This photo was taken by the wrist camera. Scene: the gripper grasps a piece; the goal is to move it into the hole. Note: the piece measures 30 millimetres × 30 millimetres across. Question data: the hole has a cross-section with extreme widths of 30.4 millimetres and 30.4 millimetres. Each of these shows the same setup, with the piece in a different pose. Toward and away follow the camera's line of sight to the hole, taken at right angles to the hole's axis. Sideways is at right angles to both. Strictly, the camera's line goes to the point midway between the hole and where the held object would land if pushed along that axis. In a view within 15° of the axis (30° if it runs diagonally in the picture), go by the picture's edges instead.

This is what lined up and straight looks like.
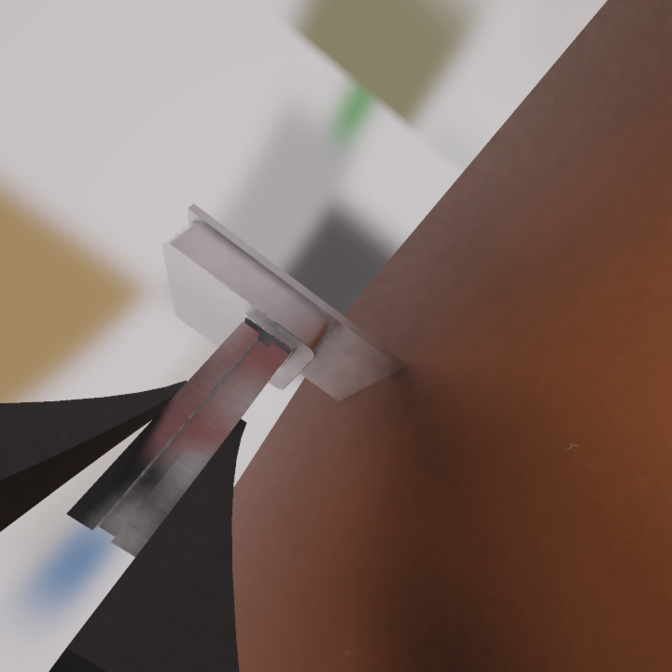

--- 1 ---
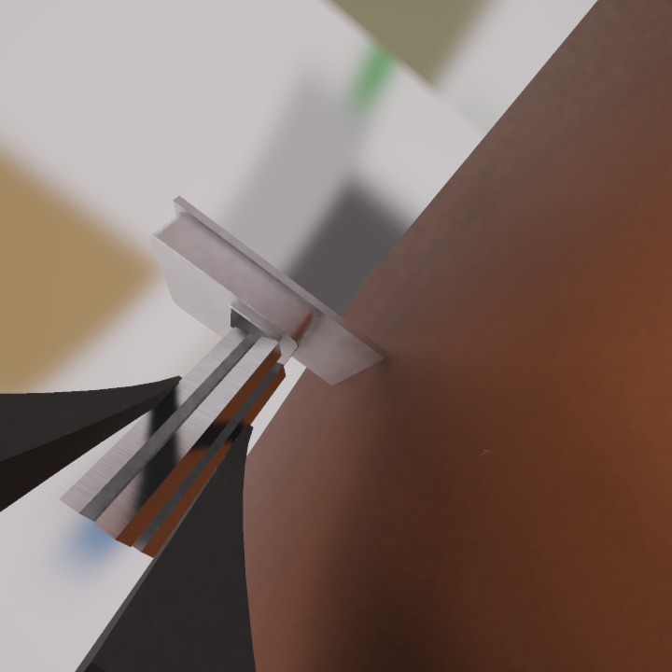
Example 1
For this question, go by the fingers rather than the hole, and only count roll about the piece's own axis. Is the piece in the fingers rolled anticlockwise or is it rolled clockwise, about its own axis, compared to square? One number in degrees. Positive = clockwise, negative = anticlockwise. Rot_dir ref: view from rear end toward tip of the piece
-30
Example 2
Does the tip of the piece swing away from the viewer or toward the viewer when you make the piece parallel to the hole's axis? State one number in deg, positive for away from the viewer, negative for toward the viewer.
-14
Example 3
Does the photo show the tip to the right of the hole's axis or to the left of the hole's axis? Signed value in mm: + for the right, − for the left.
11.6
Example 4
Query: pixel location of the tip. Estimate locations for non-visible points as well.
[261, 352]
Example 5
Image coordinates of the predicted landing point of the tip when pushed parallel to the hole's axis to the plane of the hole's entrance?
[267, 344]

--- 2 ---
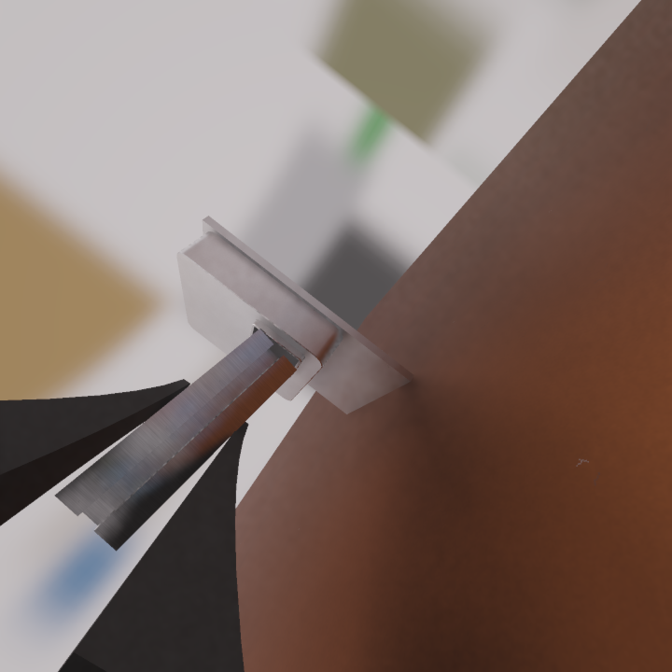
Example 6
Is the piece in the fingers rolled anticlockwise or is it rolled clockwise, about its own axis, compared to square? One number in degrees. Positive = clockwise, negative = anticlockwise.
9
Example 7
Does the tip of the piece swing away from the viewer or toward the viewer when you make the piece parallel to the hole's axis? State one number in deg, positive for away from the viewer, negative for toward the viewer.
-1
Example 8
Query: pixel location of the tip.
[270, 355]
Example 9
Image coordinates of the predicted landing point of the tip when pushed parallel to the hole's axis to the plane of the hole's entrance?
[272, 353]

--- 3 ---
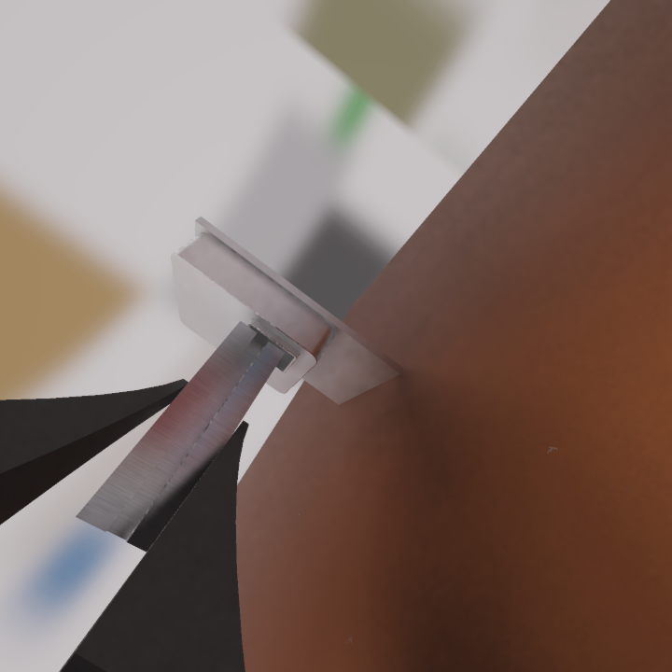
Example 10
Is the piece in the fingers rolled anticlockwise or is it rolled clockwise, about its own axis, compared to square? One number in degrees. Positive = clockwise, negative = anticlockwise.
7
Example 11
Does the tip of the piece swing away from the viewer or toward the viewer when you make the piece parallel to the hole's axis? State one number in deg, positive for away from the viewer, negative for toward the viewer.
-9
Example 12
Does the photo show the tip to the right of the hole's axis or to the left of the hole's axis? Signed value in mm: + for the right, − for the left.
-7.5
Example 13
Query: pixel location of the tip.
[253, 347]
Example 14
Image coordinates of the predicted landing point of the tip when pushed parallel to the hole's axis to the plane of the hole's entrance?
[257, 342]

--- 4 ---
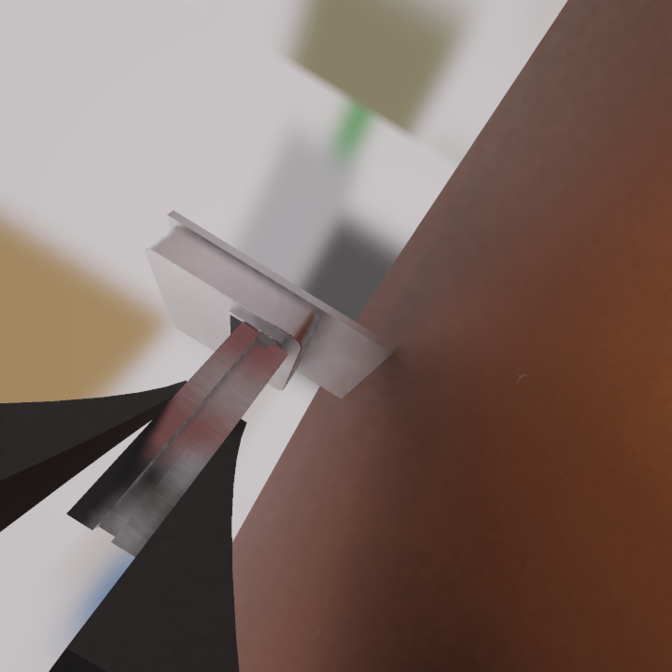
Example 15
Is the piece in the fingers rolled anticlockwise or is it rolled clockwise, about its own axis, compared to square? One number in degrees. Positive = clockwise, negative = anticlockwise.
0
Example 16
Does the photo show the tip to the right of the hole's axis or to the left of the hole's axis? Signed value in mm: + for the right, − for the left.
6.3
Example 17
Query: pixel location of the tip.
[261, 347]
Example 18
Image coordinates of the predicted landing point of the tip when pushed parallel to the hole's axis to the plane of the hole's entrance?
[262, 345]

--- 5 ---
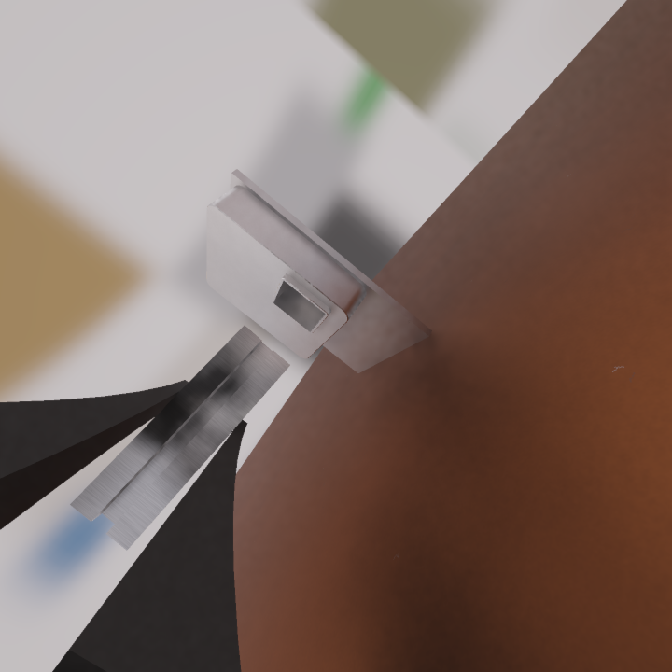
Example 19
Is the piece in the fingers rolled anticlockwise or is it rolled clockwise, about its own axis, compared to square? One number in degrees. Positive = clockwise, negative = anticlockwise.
-1
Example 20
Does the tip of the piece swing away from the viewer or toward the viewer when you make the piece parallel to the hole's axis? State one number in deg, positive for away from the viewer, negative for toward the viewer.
15
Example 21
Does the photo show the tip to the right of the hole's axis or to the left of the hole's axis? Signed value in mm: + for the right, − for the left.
1.9
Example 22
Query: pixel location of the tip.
[268, 348]
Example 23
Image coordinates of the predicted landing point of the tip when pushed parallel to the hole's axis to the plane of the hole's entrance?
[303, 306]
